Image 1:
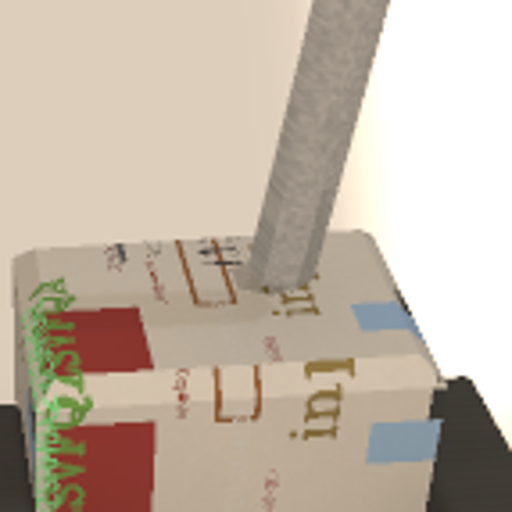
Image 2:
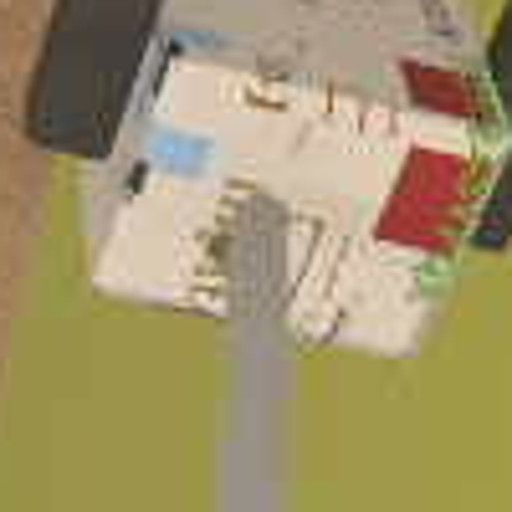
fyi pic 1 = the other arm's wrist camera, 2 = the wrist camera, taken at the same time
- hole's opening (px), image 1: (265, 276)
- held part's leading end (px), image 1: (279, 275)
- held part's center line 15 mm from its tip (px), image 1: (320, 118)
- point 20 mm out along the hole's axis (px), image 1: (284, 68)
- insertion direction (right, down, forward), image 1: [0.04, 0.78, 0.62]
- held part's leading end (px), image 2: (260, 217)
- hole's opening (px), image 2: (240, 246)
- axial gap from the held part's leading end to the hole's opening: 2.9 mm
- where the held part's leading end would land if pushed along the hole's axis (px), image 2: (256, 203)
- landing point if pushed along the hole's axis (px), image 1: (276, 303)
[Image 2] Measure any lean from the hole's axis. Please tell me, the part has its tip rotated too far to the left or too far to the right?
Too far to the right.
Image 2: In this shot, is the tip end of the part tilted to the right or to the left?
It's tilted to the right.
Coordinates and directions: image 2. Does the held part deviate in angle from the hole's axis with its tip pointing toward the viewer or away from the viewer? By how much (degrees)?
5 degrees away
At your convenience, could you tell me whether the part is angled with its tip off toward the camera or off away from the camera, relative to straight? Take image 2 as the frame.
Away
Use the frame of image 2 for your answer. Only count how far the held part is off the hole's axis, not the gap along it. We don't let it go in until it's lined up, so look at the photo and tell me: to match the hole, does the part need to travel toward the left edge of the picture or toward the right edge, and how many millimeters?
Toward the left edge, 2.4 mm
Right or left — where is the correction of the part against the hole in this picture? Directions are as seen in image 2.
Left
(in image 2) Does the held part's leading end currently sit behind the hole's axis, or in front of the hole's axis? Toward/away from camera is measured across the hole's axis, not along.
in front
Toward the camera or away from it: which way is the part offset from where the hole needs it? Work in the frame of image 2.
Toward
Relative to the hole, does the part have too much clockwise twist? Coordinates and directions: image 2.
No.
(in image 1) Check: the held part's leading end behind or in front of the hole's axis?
in front
